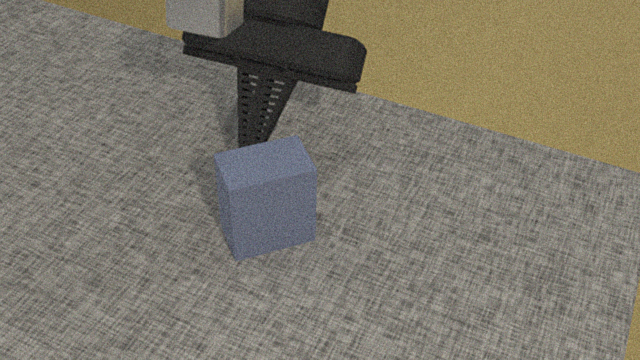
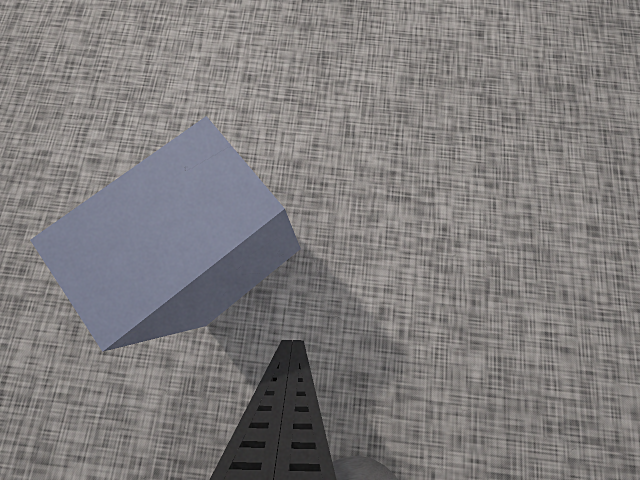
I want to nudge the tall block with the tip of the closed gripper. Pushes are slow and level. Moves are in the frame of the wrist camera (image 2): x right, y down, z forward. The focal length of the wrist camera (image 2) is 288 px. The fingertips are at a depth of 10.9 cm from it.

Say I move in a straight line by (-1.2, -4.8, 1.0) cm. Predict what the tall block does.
It slides, and turns counterclockwise by about 25° (seen from above).

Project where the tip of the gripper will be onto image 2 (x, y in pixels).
(267, 219)

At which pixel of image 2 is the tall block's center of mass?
(206, 245)

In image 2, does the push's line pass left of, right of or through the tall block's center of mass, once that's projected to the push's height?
Right of it

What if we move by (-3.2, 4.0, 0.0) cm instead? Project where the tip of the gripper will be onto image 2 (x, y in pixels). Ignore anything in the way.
(209, 453)

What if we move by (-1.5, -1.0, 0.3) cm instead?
(256, 317)

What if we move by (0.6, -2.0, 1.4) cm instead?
(310, 287)

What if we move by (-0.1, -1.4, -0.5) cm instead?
(289, 312)
